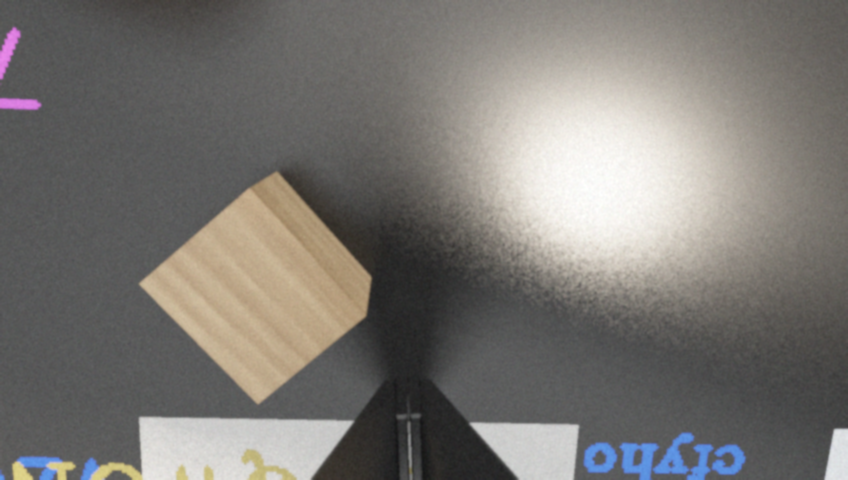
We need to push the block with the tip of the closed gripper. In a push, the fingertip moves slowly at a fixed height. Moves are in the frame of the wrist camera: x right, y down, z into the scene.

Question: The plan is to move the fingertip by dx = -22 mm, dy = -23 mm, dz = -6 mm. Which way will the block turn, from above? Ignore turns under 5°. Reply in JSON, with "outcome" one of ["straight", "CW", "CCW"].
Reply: {"outcome": "straight"}

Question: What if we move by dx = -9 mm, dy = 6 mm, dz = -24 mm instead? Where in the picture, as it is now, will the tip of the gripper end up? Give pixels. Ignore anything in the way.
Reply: [353, 473]

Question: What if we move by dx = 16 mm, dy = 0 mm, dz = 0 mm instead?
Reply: [481, 406]
